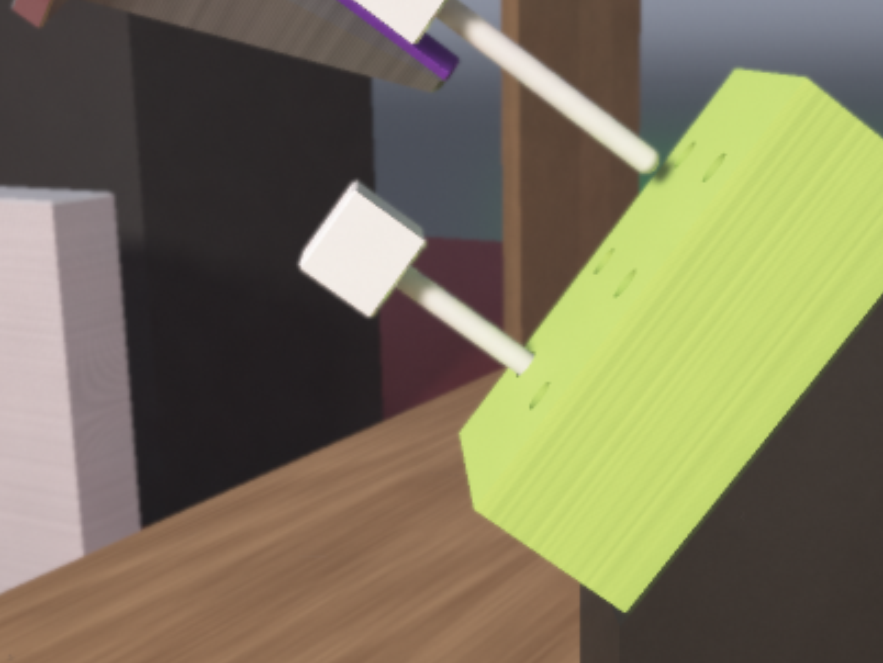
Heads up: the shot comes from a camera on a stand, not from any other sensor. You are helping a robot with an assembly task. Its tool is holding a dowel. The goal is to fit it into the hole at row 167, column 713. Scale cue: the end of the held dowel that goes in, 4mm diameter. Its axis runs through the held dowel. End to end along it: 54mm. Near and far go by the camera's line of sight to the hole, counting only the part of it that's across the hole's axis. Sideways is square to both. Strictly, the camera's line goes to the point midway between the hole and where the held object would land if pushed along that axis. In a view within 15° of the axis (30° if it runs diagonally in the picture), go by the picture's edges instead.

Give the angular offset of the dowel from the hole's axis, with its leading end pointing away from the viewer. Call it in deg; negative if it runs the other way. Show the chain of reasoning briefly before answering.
If it were straight, the dowel would be seen about 78° from end-on
It's seen about 78° from end-on
Its rear end leans 78 - 78 = 0°
Answer: 0

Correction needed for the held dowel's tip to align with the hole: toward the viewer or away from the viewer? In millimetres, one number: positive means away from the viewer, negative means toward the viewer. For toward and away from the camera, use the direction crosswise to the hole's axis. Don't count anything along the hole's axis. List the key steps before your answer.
Leading end at (656, 167), hole at (713, 167)
Gap along the axis ≈ 2.7 mm
Pushed straight in, it lands at (669, 178)
Its miss has a component of 28.1 px away from the viewer
Scale that way ≈ 1.51 px/mm
Offset = 28.1 / 1.51 = 18.6 mm
Answer: -18.6

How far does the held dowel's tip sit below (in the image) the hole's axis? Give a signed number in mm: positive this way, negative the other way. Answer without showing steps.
5.1

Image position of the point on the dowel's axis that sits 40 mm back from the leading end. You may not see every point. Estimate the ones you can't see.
(445, 7)

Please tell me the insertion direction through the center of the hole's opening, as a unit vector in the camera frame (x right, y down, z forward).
[0.80, 0.56, 0.20]

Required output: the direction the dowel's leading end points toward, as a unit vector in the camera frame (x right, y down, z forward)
[0.80, 0.56, 0.20]

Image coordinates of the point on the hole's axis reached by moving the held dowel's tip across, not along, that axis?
(699, 156)

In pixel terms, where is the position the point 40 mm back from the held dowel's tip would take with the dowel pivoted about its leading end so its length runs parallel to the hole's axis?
(446, 6)
